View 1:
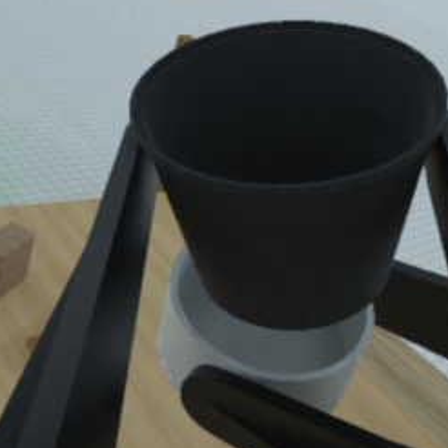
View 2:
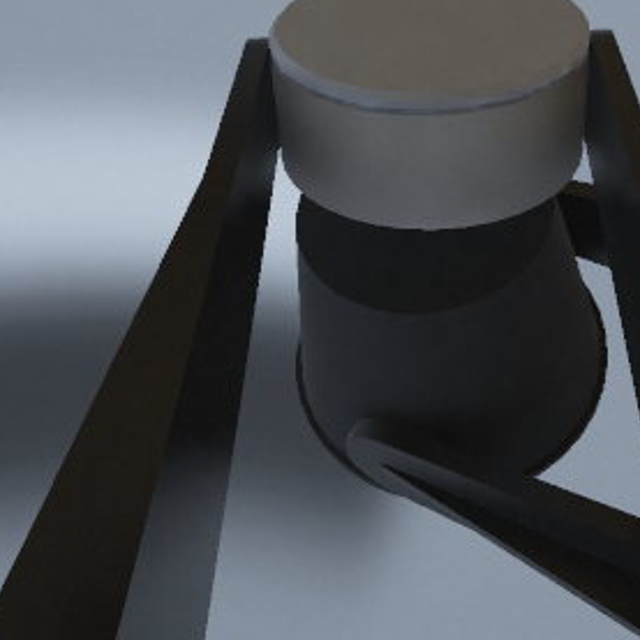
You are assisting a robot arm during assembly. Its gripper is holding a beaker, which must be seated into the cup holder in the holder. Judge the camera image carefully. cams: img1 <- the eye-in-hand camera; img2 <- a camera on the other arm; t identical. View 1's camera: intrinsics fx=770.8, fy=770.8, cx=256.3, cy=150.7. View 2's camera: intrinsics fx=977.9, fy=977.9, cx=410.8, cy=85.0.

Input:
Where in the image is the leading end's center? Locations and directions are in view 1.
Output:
(293, 256)
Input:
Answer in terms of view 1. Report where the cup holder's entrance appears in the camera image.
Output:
(273, 292)
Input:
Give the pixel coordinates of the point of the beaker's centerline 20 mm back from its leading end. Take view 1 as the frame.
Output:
(290, 195)
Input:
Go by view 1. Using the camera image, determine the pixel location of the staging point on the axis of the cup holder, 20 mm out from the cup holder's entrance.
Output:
(291, 237)
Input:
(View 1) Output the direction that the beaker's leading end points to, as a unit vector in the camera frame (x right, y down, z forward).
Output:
[0.06, 0.81, 0.58]
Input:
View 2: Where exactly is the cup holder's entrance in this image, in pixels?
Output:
(431, 140)
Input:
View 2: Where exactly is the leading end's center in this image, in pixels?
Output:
(423, 204)
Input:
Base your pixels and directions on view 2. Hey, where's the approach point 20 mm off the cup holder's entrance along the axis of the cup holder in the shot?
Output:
(433, 229)
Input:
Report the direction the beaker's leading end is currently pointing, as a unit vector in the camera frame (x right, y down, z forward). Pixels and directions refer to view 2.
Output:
[-0.13, -0.73, -0.67]
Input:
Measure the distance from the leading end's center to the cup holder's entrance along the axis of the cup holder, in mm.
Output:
12.9
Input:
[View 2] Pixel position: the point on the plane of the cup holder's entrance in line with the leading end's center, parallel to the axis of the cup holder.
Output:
(421, 144)
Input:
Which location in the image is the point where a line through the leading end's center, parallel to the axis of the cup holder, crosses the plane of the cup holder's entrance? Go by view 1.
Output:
(281, 291)
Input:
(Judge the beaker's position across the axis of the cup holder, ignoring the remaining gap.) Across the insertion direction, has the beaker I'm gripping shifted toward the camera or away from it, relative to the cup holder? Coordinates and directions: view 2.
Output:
It has shifted toward the camera.
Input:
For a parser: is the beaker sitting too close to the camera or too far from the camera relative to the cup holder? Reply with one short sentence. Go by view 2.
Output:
It is too close to the camera.
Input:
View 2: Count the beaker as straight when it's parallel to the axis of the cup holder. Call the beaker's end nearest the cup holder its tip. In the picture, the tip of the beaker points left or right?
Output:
left
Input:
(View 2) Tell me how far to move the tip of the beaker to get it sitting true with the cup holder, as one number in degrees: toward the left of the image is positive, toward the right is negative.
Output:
-6°
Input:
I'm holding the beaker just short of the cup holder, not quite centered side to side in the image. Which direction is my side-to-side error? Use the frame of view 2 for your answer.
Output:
Leftward.
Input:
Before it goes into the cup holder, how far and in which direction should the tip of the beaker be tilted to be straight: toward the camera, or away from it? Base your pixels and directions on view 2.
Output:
14° away from the camera
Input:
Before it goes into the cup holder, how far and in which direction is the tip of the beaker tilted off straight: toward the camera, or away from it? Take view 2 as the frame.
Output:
14° toward the camera
